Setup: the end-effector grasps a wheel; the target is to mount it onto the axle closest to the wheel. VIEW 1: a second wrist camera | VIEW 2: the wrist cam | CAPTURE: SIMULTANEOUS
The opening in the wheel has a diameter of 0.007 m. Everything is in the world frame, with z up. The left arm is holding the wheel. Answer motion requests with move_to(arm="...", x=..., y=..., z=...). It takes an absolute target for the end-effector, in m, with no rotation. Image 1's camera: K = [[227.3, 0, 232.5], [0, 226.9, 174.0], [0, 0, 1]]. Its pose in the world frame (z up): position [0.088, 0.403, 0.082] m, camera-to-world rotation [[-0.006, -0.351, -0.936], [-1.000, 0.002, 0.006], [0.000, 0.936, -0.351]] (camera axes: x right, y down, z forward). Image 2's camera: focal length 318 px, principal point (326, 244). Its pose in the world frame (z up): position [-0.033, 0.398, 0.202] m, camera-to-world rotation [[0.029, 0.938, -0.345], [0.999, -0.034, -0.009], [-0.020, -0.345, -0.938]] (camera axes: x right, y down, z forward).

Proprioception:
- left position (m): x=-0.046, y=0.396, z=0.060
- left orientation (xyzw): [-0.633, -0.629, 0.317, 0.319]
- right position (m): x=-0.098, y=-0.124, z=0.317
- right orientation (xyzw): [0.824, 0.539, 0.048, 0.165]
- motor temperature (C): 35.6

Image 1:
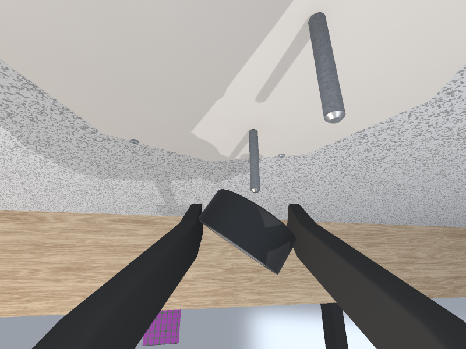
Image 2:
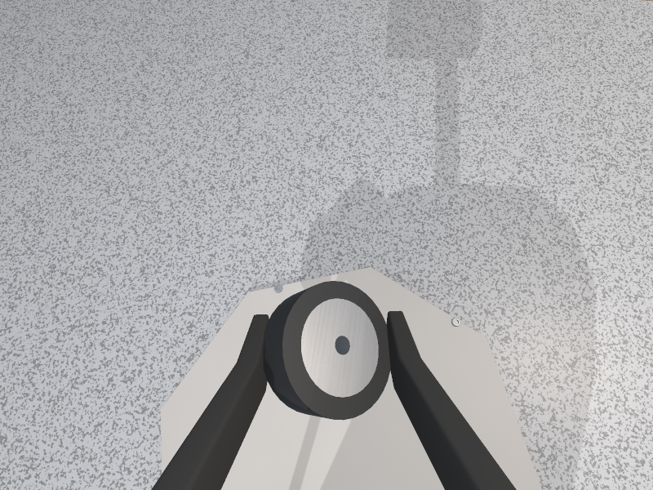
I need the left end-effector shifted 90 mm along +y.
move_to(arm="left", x=-0.046, y=0.486, z=0.060)
